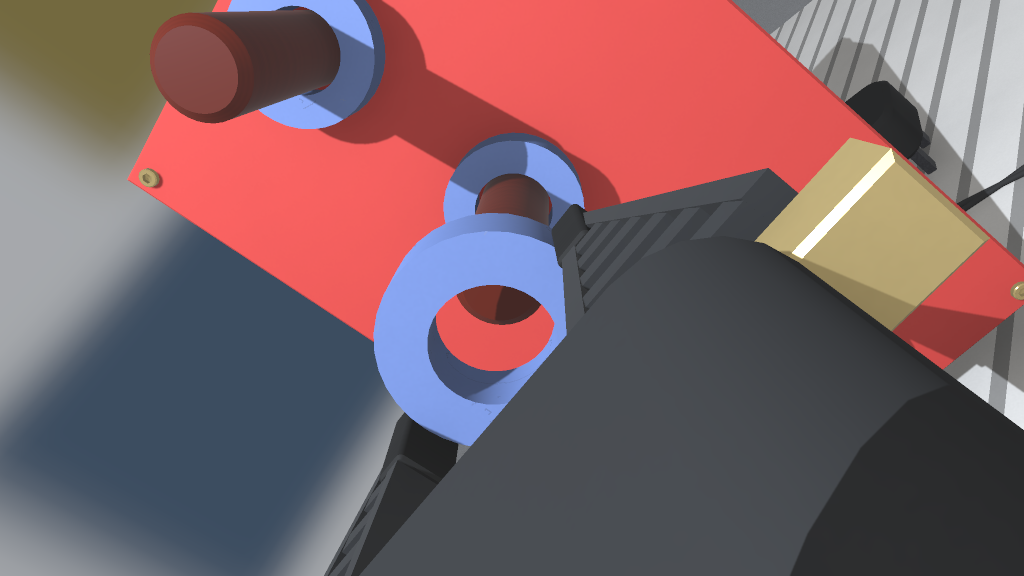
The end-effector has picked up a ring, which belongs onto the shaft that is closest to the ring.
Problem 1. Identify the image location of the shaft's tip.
(499, 286)

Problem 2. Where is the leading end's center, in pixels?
(495, 317)

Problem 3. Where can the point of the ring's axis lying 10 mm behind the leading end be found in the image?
(493, 342)

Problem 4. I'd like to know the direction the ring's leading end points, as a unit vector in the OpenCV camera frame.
[0.00, -0.35, 0.94]

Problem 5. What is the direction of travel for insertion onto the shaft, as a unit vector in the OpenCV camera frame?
[0.06, -0.40, 0.91]

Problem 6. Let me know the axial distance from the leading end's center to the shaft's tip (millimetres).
14.9 mm

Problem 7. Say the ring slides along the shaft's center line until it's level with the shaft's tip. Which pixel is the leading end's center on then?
(501, 284)

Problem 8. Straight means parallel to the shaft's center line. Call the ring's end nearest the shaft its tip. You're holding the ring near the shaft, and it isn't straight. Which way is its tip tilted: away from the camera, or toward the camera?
away

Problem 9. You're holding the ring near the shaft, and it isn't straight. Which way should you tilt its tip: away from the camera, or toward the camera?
toward

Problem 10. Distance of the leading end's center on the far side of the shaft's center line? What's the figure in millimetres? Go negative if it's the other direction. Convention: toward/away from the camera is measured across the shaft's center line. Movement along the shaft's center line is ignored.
-0.6

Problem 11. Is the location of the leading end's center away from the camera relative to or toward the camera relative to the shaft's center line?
Toward

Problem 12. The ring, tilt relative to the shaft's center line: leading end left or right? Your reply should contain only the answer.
Left

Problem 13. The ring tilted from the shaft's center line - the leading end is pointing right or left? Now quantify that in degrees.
Left, 2 degrees

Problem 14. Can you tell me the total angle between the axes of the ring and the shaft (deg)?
5 degrees
